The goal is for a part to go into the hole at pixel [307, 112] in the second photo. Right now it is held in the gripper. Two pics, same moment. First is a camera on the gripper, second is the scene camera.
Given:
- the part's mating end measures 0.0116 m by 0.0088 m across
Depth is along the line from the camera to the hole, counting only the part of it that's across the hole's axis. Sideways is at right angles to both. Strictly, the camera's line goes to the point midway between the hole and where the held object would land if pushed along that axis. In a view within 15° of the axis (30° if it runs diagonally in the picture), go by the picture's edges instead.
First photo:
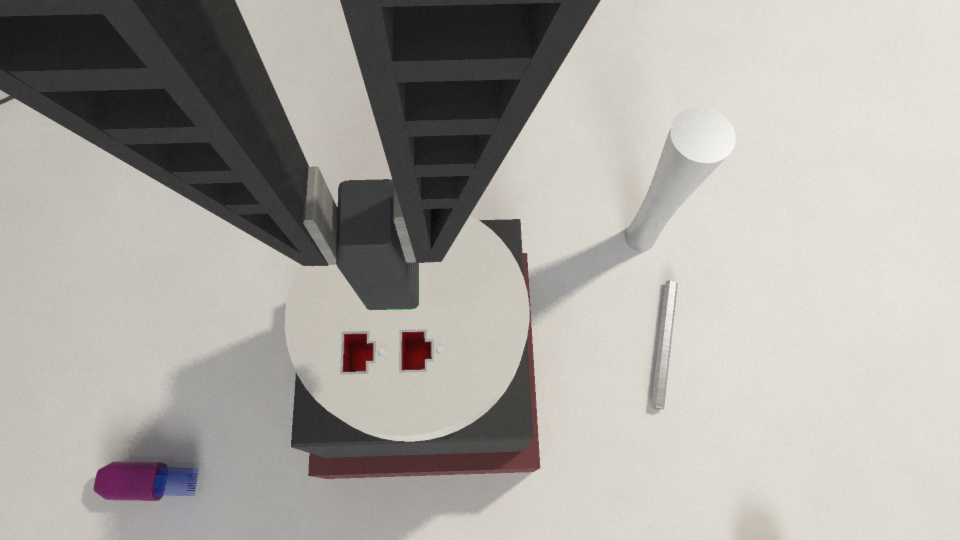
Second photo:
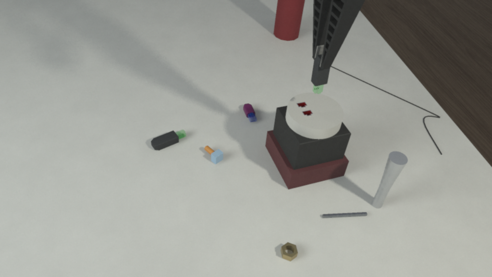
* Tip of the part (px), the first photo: [399, 289]
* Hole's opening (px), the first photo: [413, 350]
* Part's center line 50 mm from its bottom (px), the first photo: [370, 223]
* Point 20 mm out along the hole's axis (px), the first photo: [406, 335]
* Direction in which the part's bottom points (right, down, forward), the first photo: [-0.01, 0.29, 0.96]
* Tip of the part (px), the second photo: [317, 91]
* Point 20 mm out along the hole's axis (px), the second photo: [309, 101]
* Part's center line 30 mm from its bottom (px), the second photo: [320, 73]
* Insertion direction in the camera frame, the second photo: [-0.06, 0.72, 0.70]
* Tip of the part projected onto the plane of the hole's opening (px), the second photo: [312, 111]
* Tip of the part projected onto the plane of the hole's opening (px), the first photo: [411, 323]
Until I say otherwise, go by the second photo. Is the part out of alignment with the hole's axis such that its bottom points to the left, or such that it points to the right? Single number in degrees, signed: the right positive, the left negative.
+3
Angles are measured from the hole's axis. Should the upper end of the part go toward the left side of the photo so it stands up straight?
No
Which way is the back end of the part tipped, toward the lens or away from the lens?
Toward the lens
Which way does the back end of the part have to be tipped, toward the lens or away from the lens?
Away from the lens
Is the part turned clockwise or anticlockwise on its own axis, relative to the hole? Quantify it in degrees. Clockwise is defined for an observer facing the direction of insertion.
0°
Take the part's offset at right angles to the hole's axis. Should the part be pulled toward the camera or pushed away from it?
pulled
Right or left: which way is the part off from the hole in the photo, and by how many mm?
Right, 7 mm
